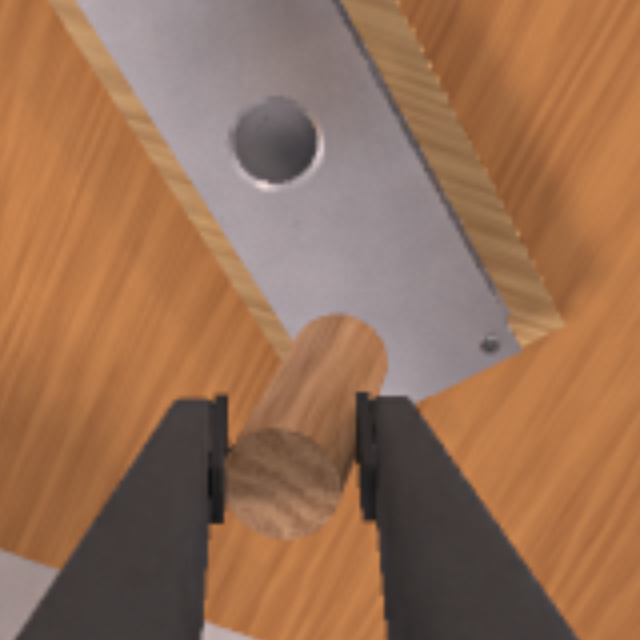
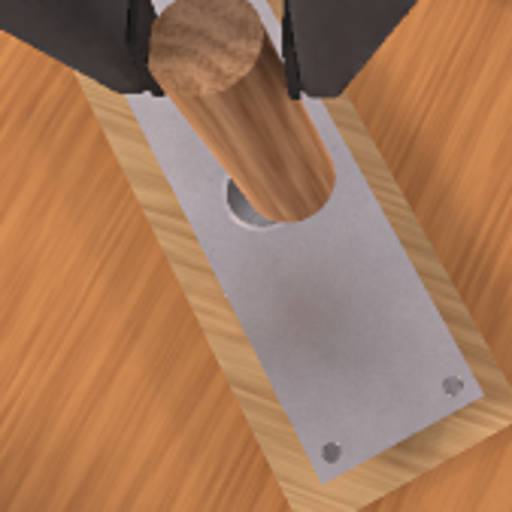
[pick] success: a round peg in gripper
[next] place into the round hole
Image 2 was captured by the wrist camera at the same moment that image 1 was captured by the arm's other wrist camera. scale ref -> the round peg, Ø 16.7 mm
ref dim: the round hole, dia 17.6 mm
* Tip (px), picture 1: (339, 361)
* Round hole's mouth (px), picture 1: (275, 144)
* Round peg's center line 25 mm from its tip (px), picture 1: (312, 416)
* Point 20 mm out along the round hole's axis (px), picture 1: (275, 178)
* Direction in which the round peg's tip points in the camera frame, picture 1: [0.20, -0.39, 0.90]
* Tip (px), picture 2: (290, 179)
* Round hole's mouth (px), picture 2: (261, 191)
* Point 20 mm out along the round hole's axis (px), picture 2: (255, 170)
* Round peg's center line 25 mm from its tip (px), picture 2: (253, 120)
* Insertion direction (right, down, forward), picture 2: [-0.02, 0.24, 0.97]
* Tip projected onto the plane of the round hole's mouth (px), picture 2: (303, 251)
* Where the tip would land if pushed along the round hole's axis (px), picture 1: (327, 211)
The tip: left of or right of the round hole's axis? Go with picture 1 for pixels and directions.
Right
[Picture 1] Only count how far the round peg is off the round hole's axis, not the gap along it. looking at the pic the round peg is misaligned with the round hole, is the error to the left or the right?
to the right
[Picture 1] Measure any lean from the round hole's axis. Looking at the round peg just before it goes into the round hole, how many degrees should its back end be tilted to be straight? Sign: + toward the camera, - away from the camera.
-8°
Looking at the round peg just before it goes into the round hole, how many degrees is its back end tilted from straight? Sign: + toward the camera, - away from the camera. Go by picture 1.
+8°
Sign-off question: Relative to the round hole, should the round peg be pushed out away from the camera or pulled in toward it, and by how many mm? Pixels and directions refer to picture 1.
In toward the camera, 15 mm
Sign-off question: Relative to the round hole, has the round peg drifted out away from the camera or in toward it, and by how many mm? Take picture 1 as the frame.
Out away from the camera, 15 mm
